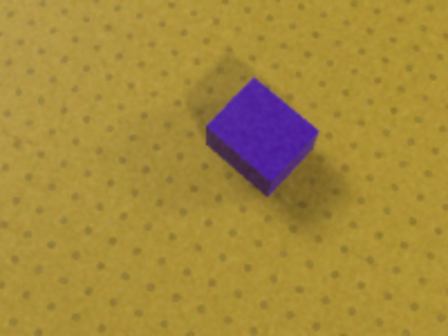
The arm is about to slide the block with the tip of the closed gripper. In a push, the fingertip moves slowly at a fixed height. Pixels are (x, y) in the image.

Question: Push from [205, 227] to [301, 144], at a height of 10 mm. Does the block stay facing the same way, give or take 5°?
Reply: No
